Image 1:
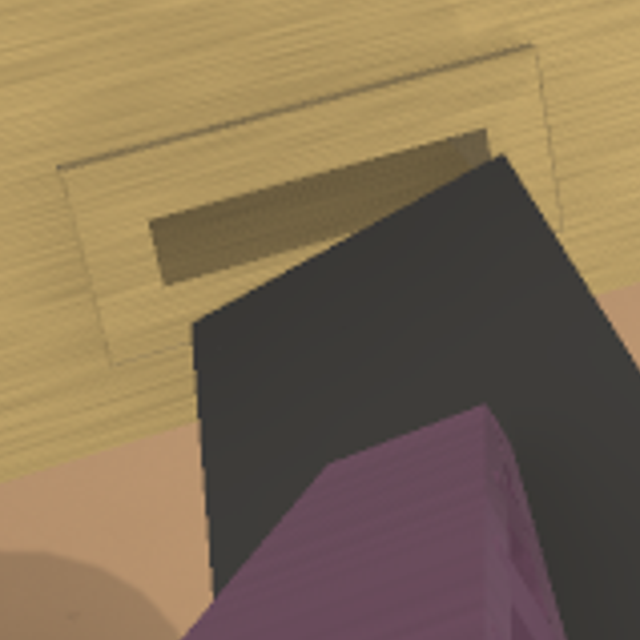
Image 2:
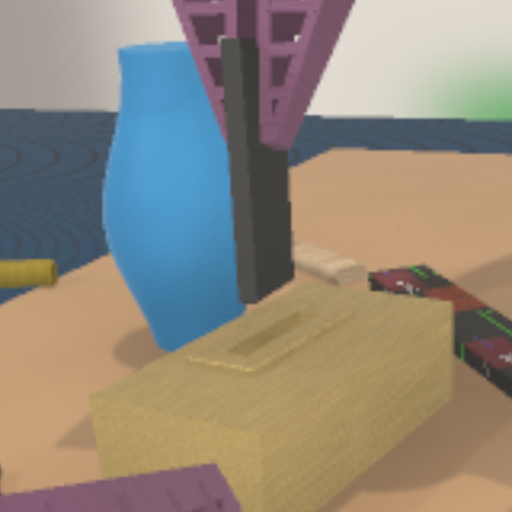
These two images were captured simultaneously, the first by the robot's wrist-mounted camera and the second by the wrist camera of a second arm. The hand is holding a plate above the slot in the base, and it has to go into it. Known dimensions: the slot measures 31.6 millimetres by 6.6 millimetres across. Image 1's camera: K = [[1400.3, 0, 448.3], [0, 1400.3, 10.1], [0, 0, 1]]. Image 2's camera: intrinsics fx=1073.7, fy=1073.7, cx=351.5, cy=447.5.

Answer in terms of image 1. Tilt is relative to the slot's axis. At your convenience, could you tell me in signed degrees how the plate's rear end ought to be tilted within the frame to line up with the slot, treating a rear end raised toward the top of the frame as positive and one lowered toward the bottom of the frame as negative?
+4°
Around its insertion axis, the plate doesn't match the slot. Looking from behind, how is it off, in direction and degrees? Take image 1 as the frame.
Counter-clockwise by 17°
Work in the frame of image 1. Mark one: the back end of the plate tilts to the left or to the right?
left
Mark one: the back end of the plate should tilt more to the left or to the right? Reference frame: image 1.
right
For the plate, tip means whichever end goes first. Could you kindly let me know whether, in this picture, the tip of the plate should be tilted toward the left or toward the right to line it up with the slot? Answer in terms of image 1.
The tip should be tilted toward the left.
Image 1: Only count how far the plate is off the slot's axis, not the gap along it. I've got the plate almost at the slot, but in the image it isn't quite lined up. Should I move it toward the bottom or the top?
top
